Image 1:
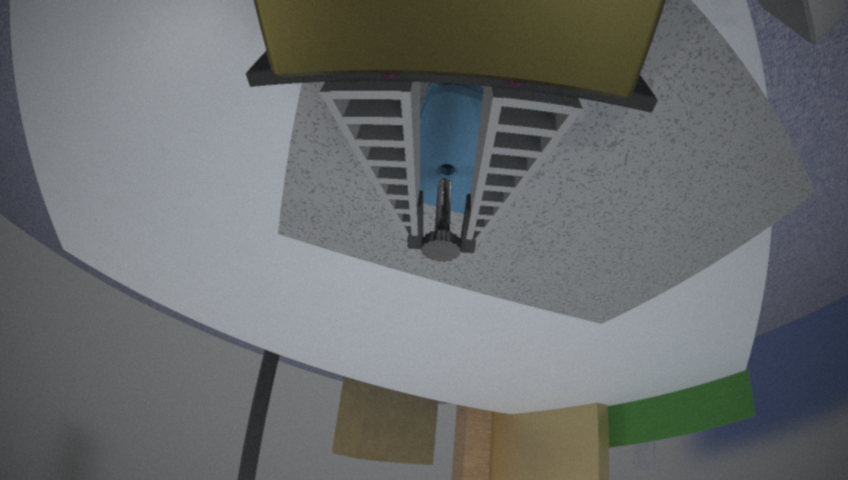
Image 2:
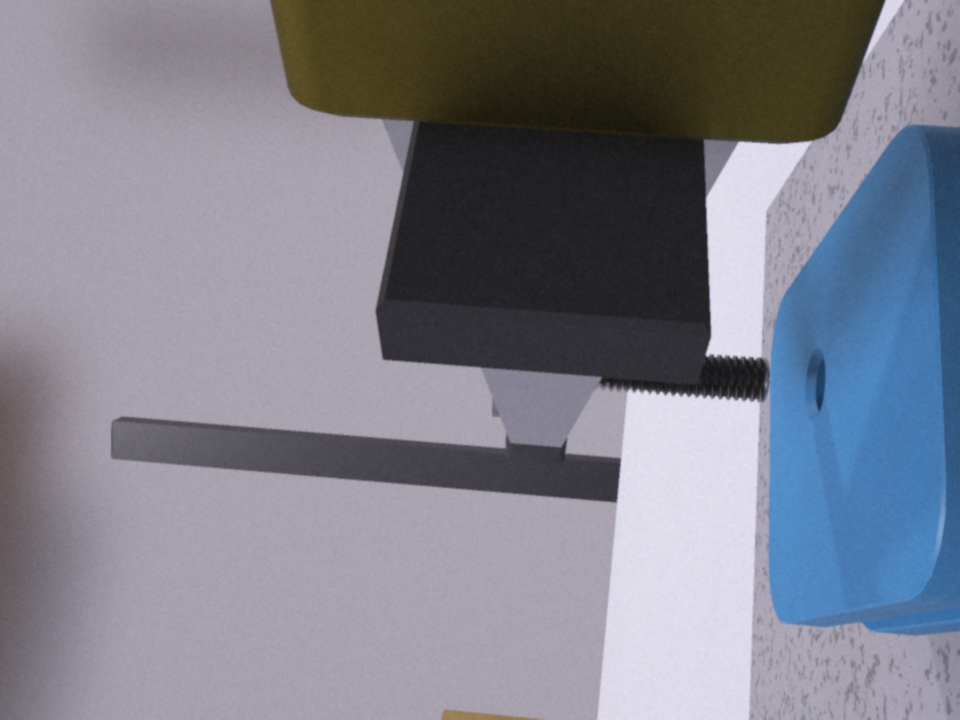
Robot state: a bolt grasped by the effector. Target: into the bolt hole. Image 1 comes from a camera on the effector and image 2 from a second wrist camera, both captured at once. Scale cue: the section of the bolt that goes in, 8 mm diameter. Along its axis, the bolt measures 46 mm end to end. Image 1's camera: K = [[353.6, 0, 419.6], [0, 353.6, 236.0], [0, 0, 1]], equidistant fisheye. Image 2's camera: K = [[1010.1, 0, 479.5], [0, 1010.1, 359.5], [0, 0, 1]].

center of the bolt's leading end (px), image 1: [444, 182]
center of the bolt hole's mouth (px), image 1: [446, 171]
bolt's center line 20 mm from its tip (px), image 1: [443, 210]
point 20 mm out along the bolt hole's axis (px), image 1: [445, 197]
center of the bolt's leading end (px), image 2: [764, 380]
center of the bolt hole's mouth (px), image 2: [814, 384]
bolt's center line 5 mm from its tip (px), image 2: [734, 378]
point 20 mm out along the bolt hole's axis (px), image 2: [694, 375]
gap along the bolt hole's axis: 8.1 mm
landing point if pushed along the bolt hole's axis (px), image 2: [813, 384]
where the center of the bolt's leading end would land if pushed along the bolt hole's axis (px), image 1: [445, 172]

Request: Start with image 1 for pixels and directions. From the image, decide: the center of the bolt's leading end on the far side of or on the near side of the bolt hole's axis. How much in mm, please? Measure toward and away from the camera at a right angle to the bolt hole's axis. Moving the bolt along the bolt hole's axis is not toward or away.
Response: 0.9 mm to the far side

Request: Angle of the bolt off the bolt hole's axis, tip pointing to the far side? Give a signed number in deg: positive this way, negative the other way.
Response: -0.1

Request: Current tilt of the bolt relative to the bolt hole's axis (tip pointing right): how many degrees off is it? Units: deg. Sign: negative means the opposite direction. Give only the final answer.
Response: -0.4
